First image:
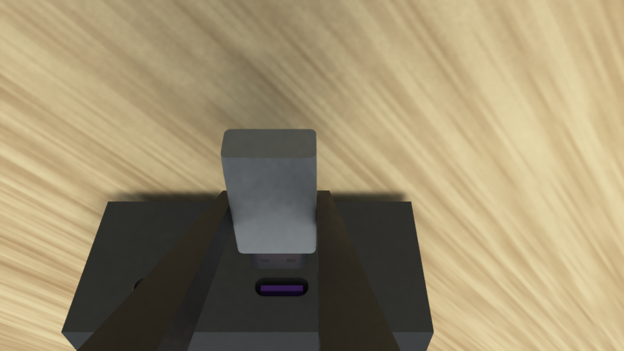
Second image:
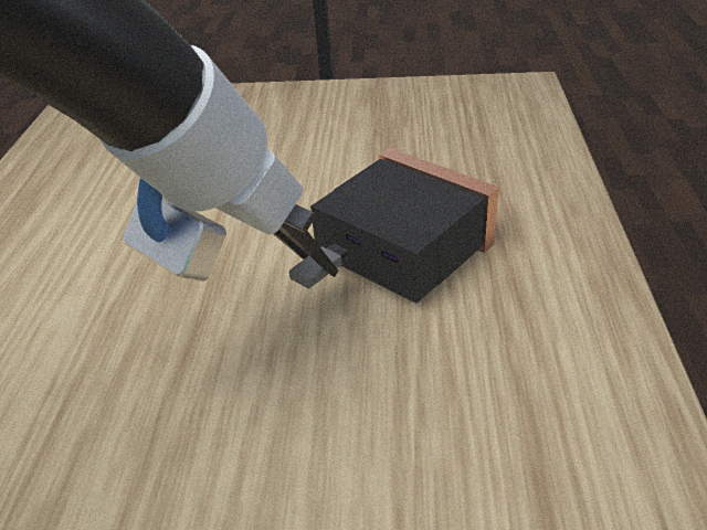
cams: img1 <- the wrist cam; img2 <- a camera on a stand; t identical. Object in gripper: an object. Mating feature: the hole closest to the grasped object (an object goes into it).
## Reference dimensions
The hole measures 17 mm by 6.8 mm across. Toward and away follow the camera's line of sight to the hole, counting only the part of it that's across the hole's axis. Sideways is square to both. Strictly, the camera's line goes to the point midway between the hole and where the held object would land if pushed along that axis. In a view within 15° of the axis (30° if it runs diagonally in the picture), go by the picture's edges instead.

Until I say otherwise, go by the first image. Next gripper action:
It's lined up and straight, so guide it straight in.
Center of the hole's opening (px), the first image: [281, 286]
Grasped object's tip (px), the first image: [279, 259]
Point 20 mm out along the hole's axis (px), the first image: [278, 251]
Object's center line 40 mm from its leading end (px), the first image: [271, 166]
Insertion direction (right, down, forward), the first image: [0.00, 0.68, 0.74]
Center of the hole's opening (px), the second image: [352, 239]
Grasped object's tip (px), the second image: [340, 249]
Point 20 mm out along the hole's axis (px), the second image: [336, 251]
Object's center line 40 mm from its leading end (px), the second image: [305, 274]
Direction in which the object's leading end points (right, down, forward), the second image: [0.65, -0.51, 0.56]
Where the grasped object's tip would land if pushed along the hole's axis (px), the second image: [352, 239]
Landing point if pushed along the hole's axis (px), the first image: [281, 286]
